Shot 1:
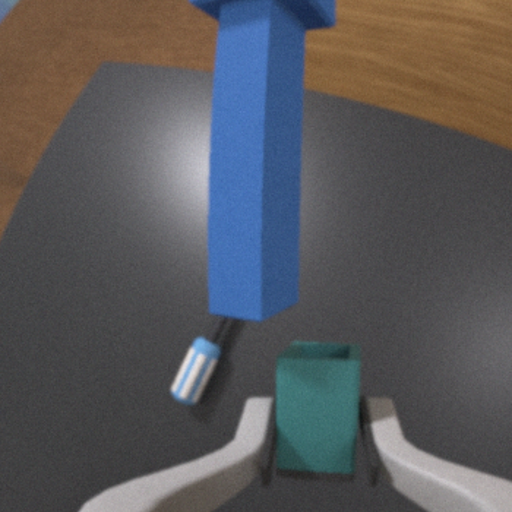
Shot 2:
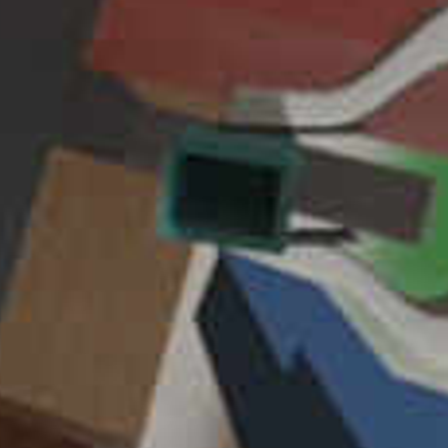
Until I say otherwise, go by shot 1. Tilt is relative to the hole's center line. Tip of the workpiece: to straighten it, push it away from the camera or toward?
Toward
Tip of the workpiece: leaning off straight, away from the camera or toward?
Away
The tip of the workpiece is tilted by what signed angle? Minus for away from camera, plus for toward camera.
-10°
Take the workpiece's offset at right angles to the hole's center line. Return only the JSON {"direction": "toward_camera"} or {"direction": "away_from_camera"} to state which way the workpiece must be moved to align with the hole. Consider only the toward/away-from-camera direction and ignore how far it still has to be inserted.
{"direction": "away_from_camera"}
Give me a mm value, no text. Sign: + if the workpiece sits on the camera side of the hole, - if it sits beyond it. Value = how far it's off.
4.8
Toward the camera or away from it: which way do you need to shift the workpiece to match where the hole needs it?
Away
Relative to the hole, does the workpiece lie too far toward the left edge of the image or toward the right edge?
It lies too far toward the left edge.
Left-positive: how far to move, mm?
-14.8 mm
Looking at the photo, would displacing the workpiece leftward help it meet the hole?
No
